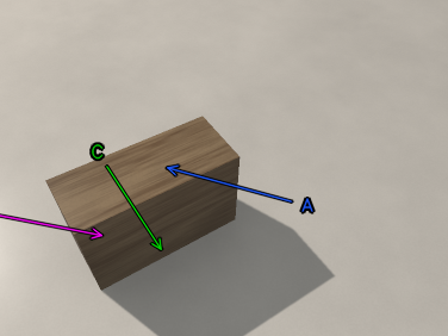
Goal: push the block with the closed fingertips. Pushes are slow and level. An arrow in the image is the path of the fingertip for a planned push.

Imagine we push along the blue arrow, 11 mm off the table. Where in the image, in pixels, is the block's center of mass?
(152, 202)

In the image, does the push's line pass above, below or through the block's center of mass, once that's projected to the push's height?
Above it

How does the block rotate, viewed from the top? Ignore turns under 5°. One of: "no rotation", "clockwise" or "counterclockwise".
counterclockwise
